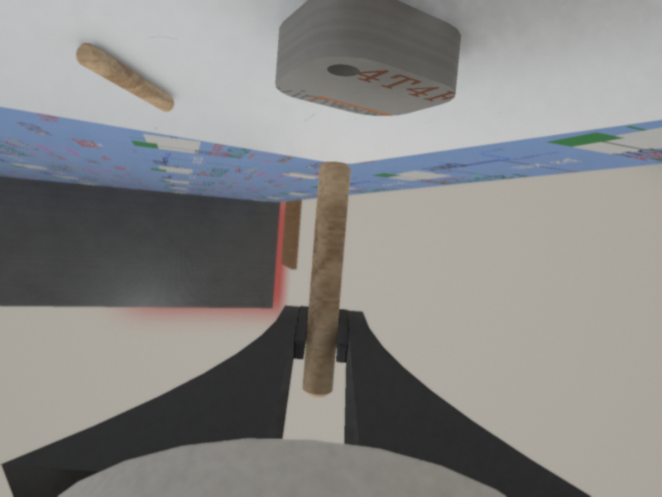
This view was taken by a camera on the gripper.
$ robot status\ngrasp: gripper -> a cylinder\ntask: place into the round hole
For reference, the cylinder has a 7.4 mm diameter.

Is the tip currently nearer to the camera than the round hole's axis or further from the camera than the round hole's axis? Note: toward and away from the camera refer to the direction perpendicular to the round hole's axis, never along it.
Nearer
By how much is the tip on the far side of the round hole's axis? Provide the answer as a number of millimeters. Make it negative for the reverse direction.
-2.1
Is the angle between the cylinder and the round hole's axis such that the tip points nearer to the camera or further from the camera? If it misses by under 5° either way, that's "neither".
neither
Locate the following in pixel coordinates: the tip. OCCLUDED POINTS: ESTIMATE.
x=335, y=163
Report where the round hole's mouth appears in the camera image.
x=343, y=70
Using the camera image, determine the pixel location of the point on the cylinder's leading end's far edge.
x=335, y=164
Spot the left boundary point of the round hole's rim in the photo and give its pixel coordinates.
x=326, y=69
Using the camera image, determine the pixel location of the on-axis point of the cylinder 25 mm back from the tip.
x=327, y=269
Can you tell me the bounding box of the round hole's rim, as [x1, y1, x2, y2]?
[327, 64, 359, 76]
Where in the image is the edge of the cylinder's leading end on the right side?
x=346, y=164
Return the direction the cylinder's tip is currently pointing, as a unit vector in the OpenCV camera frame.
[0.08, -1.00, -0.06]
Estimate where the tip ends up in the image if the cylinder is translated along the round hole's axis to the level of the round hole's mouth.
x=343, y=67
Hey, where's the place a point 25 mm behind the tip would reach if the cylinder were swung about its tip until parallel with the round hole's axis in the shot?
x=327, y=269
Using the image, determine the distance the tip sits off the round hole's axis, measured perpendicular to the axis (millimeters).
2.1
